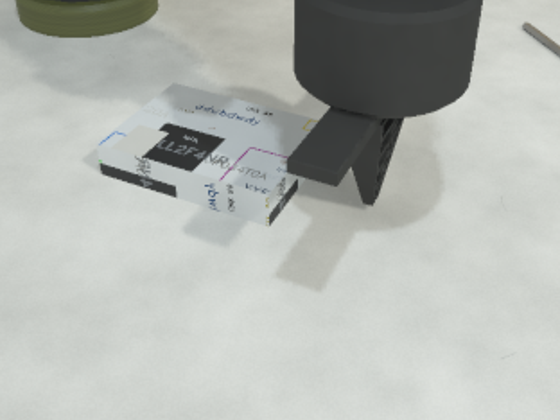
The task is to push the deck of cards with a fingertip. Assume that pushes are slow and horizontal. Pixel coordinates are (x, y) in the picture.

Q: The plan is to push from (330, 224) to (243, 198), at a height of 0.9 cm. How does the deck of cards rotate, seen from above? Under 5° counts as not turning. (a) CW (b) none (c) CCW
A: a
